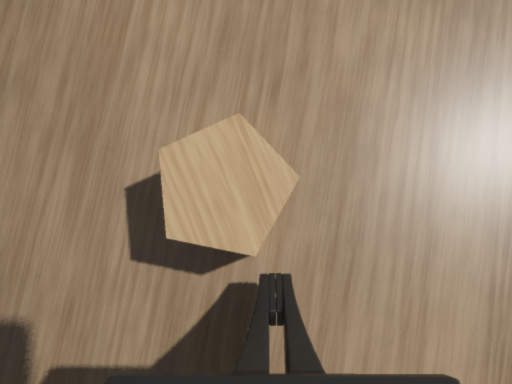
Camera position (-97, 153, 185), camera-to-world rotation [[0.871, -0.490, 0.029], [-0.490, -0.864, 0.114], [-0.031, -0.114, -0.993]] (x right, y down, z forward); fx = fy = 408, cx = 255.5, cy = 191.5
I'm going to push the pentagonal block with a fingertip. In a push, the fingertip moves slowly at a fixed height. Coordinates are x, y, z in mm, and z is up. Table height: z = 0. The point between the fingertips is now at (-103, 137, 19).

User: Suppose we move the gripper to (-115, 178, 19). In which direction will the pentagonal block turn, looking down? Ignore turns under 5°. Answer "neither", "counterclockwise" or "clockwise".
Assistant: clockwise

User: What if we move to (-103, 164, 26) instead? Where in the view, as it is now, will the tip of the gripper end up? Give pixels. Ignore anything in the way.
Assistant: (241, 220)
